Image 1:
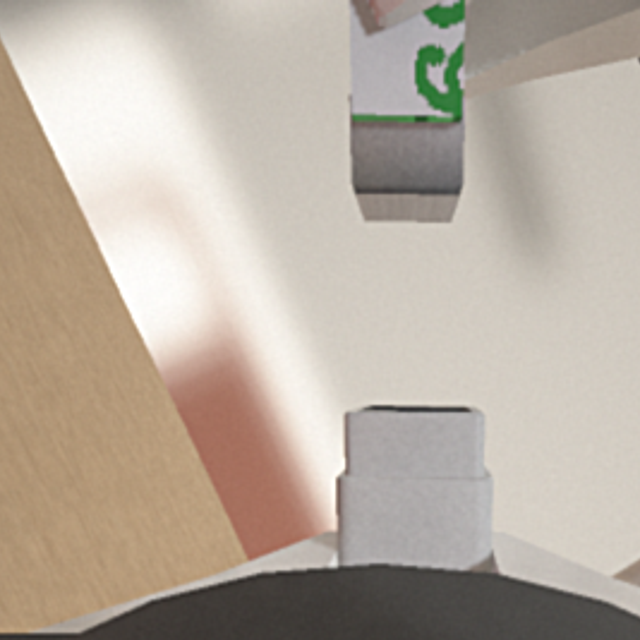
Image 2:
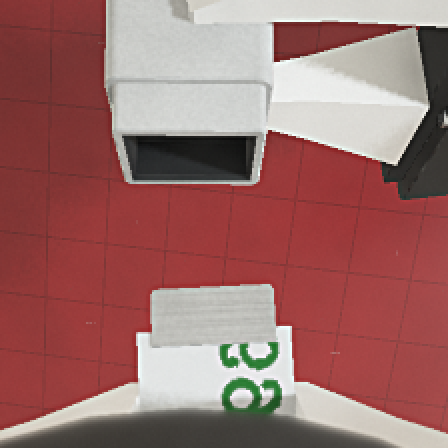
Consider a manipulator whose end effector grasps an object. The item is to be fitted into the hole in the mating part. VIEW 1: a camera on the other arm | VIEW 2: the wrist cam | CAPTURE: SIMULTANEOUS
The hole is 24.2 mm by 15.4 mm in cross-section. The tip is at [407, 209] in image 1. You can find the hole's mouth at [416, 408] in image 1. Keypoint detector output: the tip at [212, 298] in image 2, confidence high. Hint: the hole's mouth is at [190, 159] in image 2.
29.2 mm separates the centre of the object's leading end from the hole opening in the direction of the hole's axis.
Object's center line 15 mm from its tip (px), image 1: [407, 94]
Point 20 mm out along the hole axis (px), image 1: [416, 279]
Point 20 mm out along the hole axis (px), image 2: [190, 252]
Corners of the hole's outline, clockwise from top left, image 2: [127, 138], [251, 139], [246, 179], [136, 178]
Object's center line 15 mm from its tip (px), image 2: [216, 370]
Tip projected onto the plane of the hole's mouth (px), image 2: [212, 163]
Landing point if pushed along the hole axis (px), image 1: [408, 409]

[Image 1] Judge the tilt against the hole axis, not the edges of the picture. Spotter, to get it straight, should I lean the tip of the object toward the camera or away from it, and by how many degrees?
Toward the camera, 2°

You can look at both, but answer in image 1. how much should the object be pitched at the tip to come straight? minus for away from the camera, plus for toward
+2°

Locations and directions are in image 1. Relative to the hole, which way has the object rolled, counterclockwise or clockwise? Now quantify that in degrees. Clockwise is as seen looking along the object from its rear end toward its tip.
Counterclockwise, 2 degrees

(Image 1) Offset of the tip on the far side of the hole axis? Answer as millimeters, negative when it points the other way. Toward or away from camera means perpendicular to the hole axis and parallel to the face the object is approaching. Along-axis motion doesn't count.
-4.5

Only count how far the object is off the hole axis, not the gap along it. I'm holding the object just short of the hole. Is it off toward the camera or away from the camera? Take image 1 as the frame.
It's off toward the camera.
